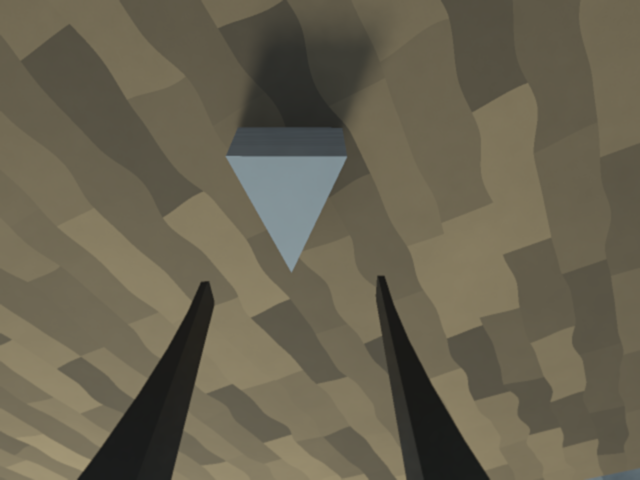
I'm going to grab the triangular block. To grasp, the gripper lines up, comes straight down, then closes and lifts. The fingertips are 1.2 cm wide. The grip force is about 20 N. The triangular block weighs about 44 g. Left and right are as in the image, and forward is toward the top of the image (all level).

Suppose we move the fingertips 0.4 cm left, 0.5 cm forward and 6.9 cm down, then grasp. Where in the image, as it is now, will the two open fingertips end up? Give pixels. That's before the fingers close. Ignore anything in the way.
[232, 181] and [350, 177]

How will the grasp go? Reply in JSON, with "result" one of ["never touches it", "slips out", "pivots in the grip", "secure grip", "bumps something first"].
{"result": "secure grip"}

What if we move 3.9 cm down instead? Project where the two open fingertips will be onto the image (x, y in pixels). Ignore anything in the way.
[231, 226] and [364, 221]

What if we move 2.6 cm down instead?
[225, 245] and [367, 240]

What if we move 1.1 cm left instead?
[180, 291] and [344, 285]

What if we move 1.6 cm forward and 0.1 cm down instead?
[204, 251] and [380, 245]
